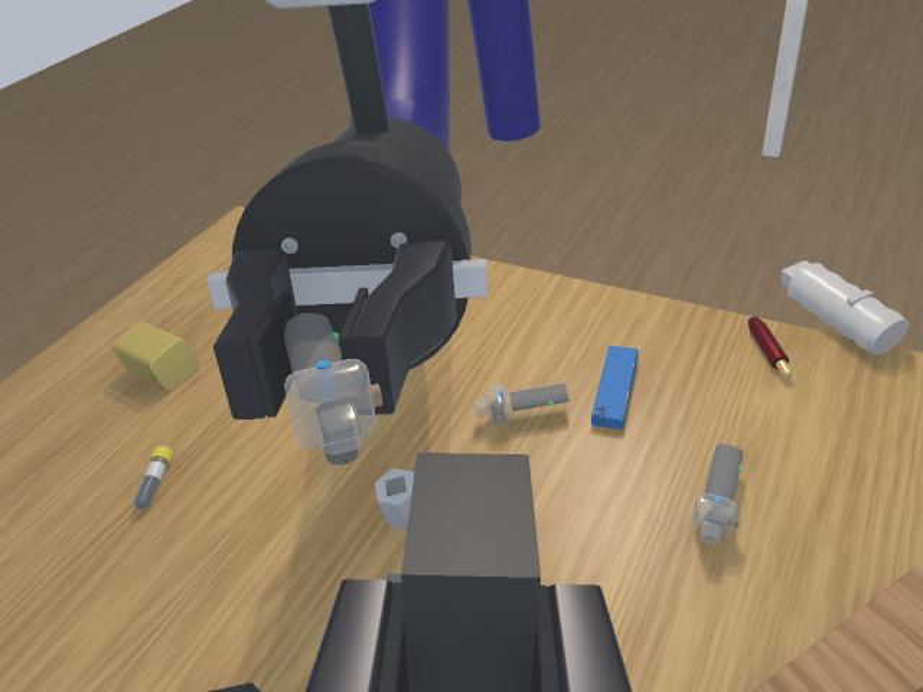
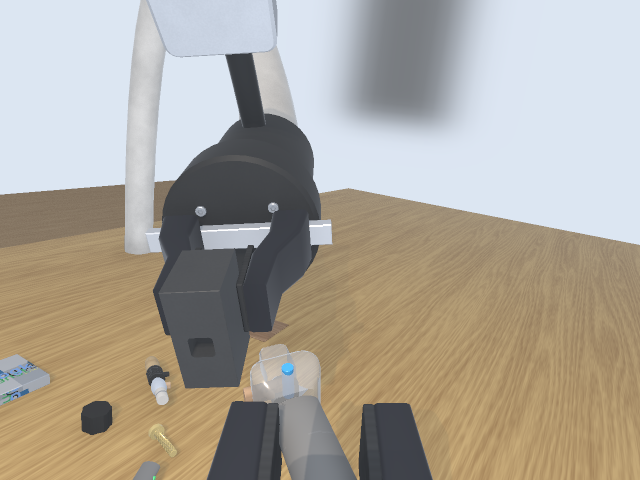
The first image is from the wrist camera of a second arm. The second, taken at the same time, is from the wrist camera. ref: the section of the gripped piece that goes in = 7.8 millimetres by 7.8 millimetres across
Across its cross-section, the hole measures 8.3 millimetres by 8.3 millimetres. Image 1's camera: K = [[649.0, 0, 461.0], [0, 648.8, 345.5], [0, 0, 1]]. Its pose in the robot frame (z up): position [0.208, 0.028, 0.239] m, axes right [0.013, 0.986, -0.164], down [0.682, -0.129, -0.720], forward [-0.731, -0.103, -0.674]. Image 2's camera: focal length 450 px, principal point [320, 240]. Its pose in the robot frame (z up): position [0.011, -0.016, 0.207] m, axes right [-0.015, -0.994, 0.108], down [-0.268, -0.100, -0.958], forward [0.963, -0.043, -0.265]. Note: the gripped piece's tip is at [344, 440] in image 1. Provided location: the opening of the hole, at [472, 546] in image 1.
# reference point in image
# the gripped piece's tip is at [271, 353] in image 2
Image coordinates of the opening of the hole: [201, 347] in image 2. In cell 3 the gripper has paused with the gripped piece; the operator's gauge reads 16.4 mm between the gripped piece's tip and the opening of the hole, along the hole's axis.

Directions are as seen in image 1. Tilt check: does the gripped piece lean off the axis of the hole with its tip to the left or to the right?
right
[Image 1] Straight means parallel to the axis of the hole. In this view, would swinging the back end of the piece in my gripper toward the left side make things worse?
Yes
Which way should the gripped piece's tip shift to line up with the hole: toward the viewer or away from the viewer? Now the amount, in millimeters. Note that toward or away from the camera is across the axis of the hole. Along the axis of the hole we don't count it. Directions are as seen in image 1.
7 mm away
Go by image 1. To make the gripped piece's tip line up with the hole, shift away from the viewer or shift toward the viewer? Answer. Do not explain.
away
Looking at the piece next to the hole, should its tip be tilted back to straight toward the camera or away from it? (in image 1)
Its tip should be tilted back away from the camera.
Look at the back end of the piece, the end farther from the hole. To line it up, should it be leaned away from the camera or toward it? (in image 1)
Toward it
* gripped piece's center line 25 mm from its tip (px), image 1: [323, 378]
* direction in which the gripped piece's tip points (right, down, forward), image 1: [0.34, 0.46, -0.82]
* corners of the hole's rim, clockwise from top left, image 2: [186, 338], [212, 337], [216, 356], [191, 357]
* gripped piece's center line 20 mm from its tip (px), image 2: [293, 406]
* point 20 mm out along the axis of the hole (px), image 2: [185, 395]
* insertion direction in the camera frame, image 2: [0.01, -0.48, 0.88]
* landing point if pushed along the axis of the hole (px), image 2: [277, 317]
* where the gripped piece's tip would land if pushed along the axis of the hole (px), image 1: [327, 498]
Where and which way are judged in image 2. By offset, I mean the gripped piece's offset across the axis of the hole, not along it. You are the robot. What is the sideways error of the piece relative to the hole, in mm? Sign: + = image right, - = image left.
+21 mm
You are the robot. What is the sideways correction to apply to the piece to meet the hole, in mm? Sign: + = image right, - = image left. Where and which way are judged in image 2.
-21 mm
